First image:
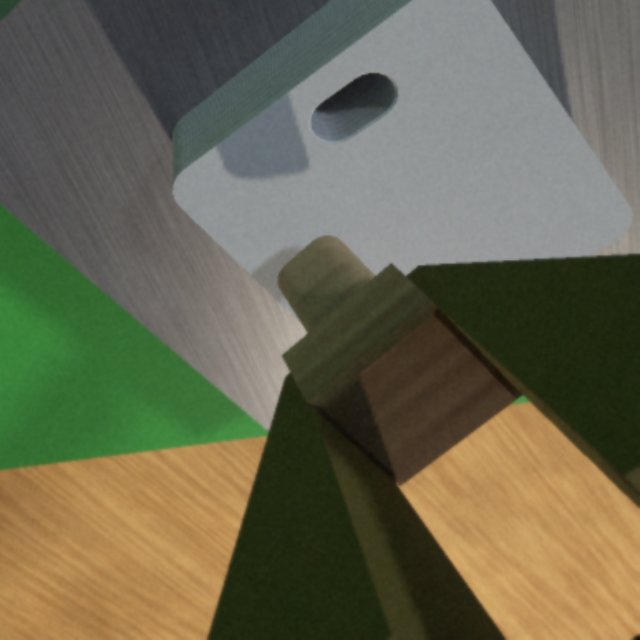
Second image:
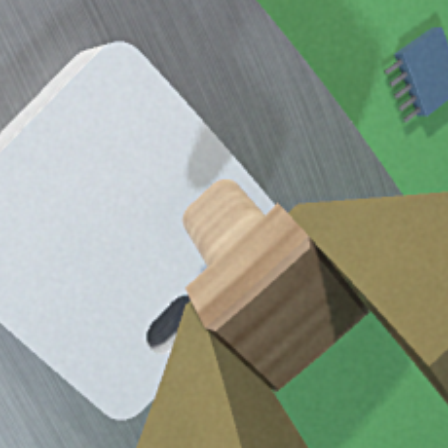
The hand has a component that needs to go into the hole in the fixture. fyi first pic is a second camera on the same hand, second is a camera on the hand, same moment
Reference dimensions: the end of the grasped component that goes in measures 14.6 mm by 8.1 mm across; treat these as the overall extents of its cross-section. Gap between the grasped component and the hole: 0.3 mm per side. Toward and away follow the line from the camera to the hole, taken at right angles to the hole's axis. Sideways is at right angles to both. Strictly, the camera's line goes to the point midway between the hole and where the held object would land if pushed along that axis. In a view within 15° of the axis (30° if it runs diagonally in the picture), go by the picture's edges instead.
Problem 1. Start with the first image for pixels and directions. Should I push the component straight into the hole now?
Not yet. Swing the component's rear end 12 degrees left and 11 degrees away from the camera, pivoting on its tip. Turn it 2 degrees clockwise, as seen from its rear end. Move the component 15.4 mm right and 23.8 mm toward the camera. Then slide it straight in.
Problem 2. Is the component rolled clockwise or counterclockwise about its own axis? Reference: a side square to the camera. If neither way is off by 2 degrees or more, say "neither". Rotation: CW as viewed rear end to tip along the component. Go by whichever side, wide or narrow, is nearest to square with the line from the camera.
Counterclockwise
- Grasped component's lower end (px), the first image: [311, 267]
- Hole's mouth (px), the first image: [352, 109]
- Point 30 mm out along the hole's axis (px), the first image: [396, 203]
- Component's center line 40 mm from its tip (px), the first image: [404, 385]
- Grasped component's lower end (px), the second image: [212, 207]
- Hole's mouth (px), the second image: [175, 324]
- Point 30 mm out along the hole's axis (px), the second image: [233, 372]
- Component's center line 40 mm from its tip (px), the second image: [285, 309]
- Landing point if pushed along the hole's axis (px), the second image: [194, 201]
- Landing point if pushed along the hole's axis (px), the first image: [304, 237]
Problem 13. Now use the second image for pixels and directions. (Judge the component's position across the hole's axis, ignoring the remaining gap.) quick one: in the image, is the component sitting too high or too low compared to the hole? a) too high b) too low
a
